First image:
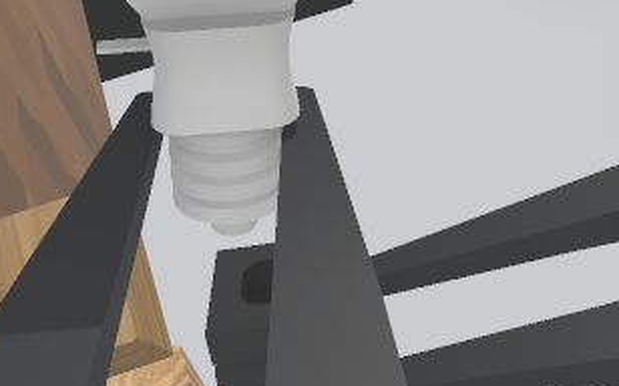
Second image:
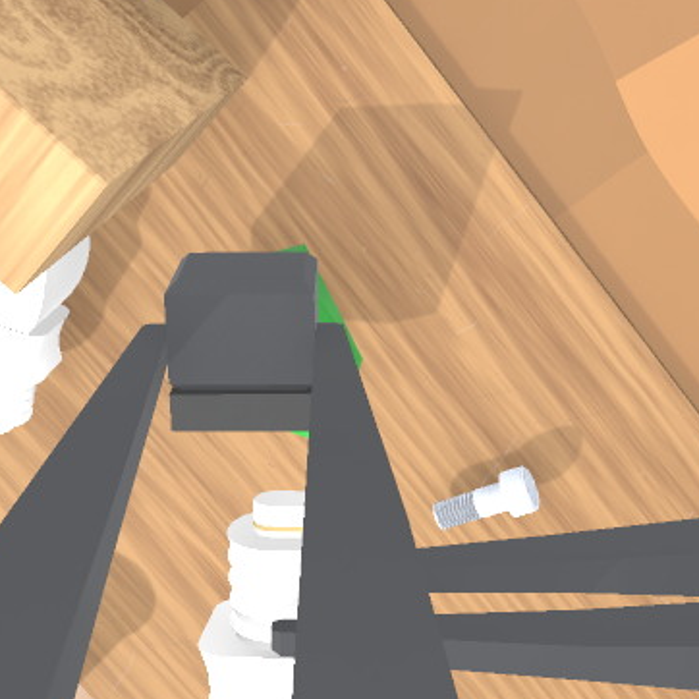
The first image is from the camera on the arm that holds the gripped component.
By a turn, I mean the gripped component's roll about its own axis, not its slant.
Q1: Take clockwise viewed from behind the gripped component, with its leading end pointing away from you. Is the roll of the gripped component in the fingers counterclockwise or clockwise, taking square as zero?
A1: counterclockwise
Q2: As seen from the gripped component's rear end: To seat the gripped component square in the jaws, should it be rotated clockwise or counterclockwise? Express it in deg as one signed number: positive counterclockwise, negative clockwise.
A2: -6
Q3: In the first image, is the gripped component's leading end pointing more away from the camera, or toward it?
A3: away
